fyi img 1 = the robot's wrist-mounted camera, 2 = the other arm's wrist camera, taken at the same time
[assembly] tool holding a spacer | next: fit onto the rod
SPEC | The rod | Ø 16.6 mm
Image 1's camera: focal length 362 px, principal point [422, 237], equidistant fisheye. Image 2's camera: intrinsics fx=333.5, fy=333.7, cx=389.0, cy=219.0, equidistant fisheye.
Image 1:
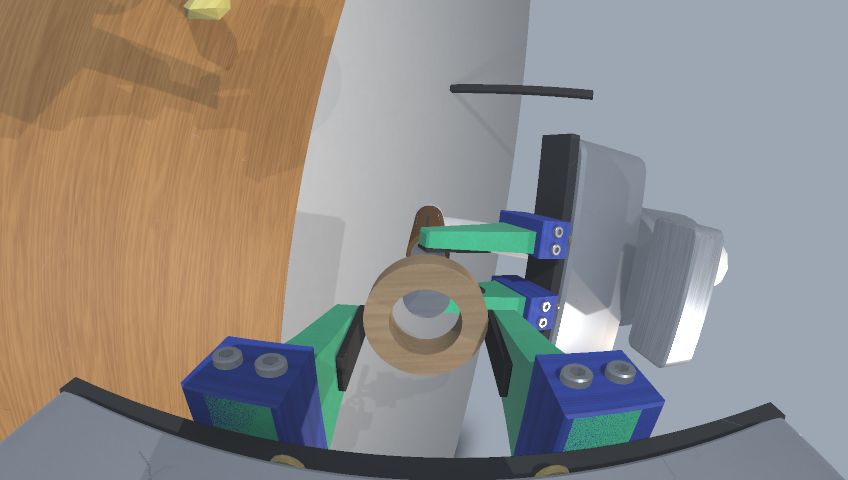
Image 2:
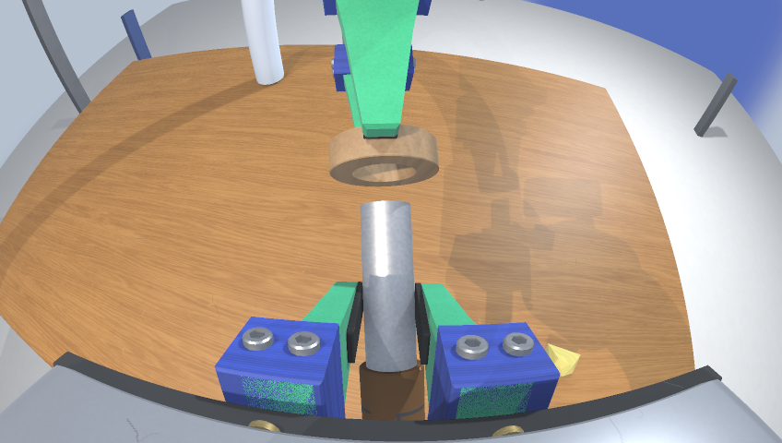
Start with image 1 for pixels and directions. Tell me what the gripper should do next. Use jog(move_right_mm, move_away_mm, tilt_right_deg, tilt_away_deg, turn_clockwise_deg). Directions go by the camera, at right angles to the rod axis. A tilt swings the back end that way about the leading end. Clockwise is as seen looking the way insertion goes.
jog(0.0, 0.0, 0, 0, 0)
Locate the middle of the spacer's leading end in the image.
[426, 309]
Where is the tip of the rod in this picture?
[426, 296]
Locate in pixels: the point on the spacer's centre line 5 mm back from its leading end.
[425, 316]
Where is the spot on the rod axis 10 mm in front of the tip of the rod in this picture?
[426, 308]
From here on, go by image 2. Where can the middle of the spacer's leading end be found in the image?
[384, 173]
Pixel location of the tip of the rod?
[385, 205]
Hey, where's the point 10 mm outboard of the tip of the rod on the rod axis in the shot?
[384, 176]
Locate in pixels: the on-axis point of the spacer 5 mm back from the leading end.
[383, 159]
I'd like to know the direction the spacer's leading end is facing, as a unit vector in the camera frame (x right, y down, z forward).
[0.04, 0.99, -0.14]
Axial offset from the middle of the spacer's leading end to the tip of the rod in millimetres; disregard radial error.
11.0 mm
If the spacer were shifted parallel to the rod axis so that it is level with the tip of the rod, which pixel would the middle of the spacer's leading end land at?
[385, 205]
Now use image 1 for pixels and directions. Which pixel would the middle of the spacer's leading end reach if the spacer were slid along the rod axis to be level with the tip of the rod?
[426, 296]
